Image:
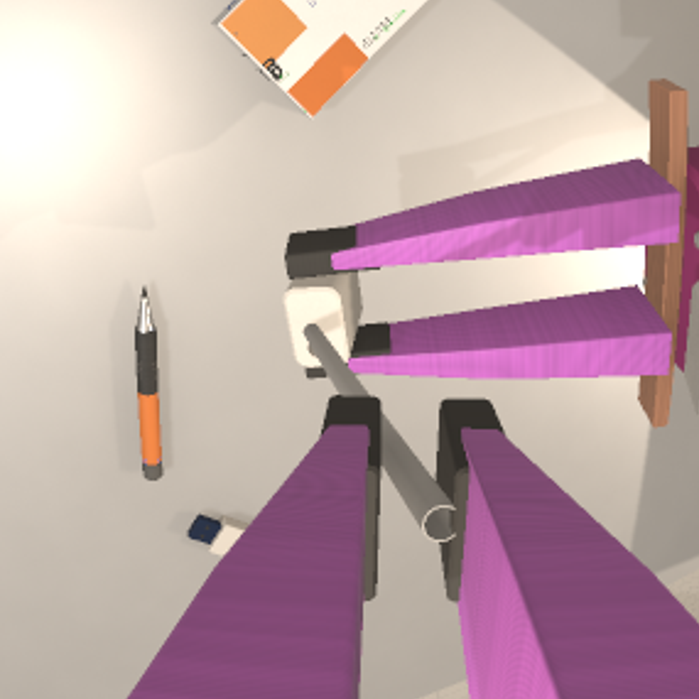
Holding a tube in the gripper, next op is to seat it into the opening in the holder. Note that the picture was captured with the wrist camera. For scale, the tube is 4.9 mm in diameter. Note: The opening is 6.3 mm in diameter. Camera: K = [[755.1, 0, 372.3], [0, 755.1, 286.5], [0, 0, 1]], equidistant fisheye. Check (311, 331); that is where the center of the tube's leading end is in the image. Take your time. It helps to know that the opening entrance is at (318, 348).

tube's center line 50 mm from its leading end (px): (336, 369)
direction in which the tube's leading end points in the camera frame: [-0.19, -0.11, 0.98]
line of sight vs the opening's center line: 33°
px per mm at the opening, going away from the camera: 2.8
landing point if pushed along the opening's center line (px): (312, 329)
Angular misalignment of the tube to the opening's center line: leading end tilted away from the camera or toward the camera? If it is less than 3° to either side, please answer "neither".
away
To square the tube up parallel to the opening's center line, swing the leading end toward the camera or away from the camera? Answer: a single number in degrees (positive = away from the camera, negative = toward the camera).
-25
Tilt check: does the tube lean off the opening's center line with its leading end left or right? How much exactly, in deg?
left, 10°
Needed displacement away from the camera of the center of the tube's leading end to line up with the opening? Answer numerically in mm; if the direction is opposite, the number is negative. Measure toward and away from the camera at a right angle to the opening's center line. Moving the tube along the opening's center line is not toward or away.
5.6
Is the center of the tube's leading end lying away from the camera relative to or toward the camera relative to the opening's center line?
toward
